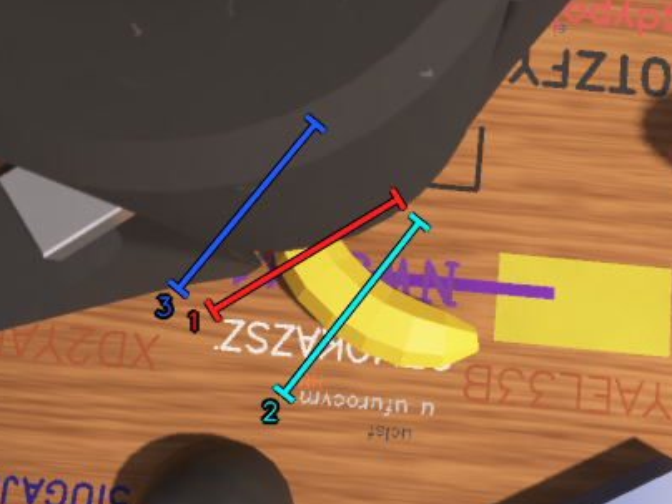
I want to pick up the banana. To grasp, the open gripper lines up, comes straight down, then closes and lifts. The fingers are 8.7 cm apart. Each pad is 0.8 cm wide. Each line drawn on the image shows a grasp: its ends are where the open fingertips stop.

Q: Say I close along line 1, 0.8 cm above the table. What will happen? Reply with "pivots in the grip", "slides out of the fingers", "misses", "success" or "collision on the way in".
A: success
